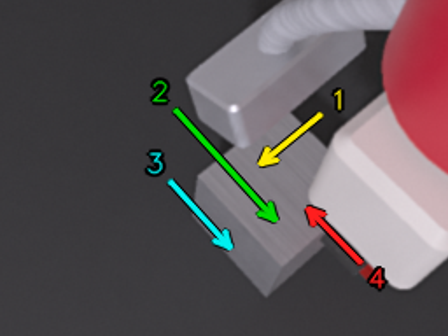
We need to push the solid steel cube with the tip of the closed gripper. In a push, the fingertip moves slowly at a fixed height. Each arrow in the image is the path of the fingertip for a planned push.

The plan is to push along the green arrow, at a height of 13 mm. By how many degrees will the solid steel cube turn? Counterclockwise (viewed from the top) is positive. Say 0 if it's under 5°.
0
